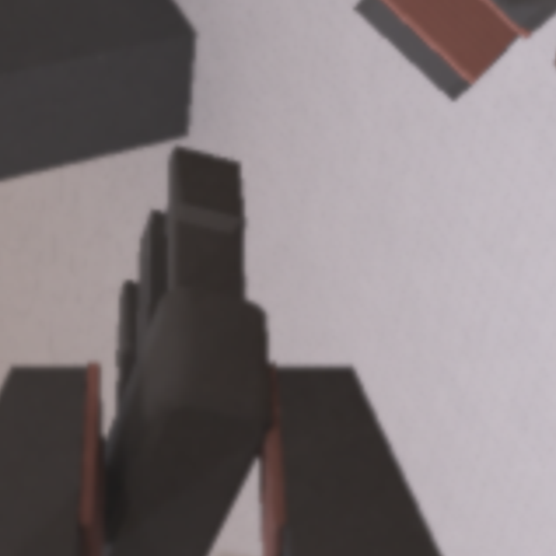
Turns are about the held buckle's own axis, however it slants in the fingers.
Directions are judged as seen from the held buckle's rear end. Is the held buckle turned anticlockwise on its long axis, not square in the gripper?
no

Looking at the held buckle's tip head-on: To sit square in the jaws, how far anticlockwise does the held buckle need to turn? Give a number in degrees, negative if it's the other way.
-17

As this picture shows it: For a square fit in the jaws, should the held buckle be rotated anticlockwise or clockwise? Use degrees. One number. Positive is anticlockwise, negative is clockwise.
+17

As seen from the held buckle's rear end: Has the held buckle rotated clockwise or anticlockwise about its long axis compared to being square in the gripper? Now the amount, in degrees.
clockwise, 17°
